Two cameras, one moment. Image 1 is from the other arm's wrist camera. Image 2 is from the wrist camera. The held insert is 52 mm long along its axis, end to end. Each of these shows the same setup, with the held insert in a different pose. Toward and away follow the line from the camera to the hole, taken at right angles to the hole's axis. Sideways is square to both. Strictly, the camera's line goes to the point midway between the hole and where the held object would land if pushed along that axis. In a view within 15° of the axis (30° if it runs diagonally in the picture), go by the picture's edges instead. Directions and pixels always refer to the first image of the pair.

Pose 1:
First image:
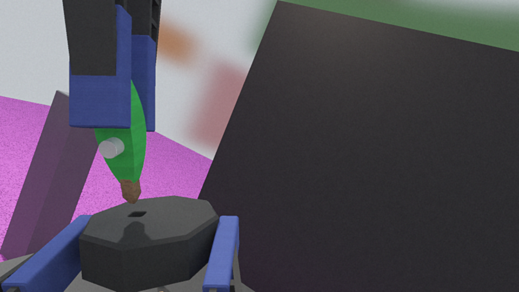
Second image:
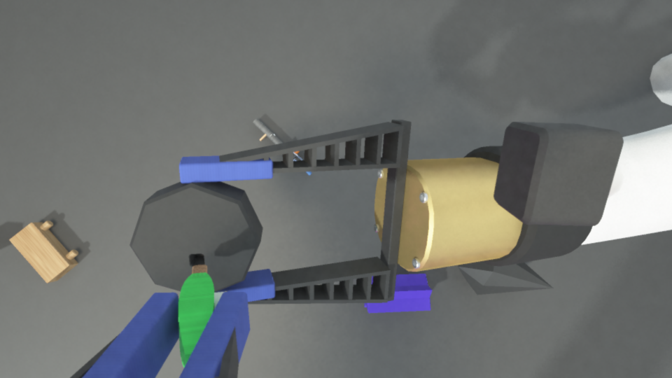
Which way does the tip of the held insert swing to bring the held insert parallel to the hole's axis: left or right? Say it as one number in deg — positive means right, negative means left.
-4.8
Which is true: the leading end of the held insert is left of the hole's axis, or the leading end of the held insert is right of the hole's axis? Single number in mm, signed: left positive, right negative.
+1.2
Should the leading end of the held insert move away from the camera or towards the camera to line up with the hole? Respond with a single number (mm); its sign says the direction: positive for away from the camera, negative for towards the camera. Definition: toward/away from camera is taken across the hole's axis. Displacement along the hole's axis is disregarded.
+2.3
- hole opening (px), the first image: x=137, y=214
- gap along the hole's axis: 5.9 mm

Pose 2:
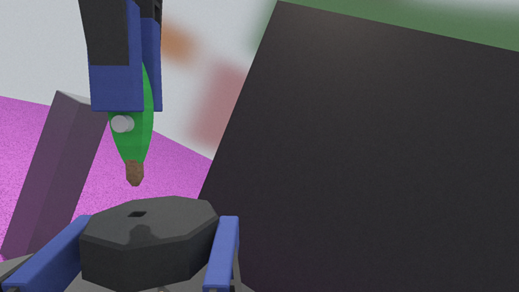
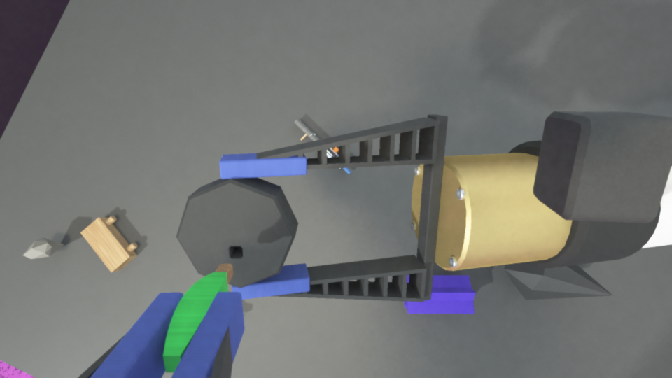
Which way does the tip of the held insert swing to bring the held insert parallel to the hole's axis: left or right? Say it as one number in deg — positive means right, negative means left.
0.0
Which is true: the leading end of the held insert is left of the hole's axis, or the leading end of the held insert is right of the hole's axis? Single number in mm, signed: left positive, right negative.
0.0
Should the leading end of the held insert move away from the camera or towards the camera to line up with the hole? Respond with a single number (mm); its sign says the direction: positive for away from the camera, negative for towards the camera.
0.0
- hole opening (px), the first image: x=137, y=214
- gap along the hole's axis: 11.8 mm

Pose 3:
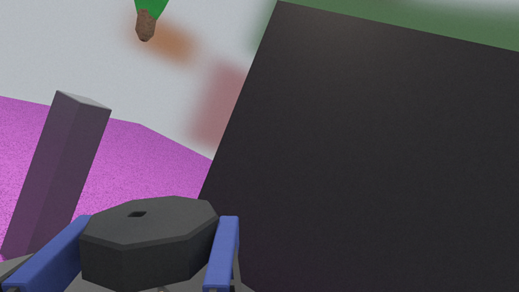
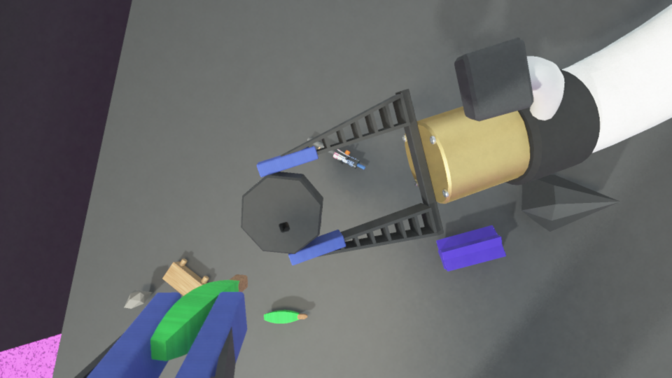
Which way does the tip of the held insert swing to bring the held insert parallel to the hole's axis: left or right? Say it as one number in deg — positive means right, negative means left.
+11.3
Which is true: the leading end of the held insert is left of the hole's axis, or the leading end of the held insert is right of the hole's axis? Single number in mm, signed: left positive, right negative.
-5.3
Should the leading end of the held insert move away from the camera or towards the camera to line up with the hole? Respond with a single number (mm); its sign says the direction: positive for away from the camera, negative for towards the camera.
-3.0
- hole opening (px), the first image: x=137, y=214
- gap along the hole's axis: 68.8 mm

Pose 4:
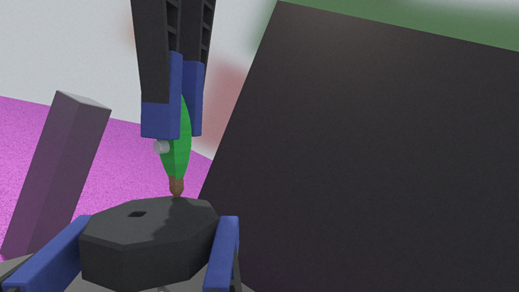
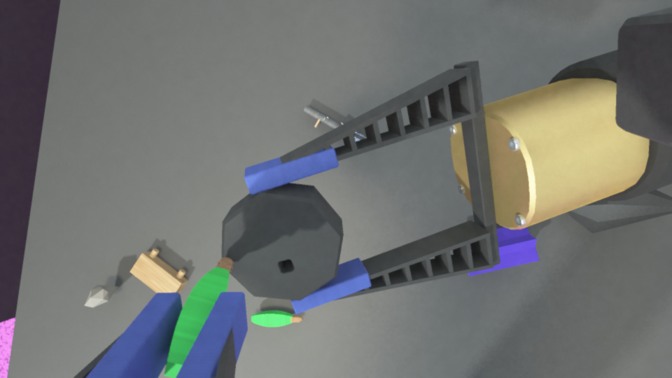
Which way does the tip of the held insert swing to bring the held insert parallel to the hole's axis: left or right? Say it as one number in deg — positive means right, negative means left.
-1.0
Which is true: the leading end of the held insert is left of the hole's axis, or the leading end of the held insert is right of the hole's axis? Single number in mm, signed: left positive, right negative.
-16.8
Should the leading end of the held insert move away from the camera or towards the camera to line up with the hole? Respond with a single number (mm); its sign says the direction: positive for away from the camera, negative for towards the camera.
-16.8
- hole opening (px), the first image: x=137, y=214
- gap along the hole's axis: 0.2 mm
